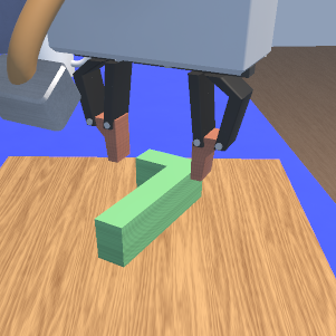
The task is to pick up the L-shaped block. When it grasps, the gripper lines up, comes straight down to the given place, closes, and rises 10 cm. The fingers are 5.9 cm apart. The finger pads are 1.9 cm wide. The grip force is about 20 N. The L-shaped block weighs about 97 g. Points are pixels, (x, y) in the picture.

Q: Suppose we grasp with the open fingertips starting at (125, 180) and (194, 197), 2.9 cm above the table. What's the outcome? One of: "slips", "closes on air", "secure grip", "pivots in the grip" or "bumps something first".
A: secure grip
